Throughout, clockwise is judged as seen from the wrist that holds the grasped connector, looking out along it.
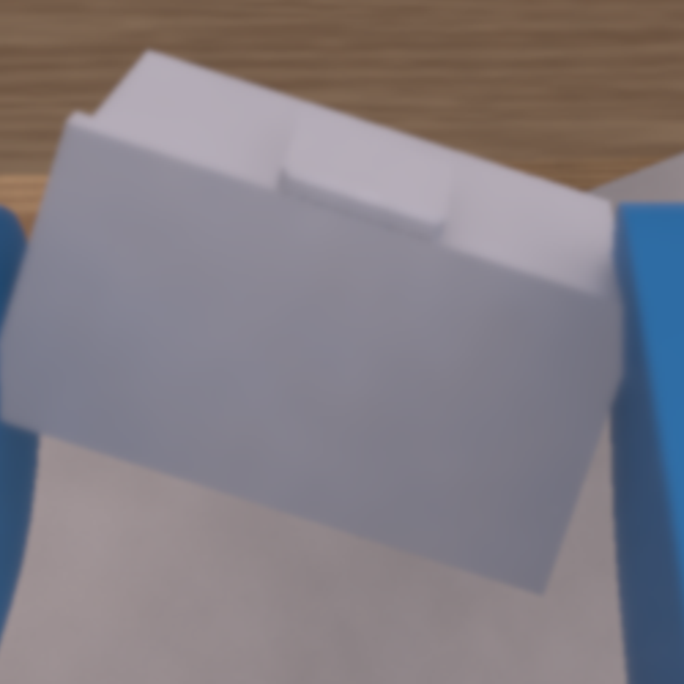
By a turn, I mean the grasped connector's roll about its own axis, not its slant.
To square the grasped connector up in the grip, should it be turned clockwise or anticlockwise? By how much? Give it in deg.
Anticlockwise, 19°
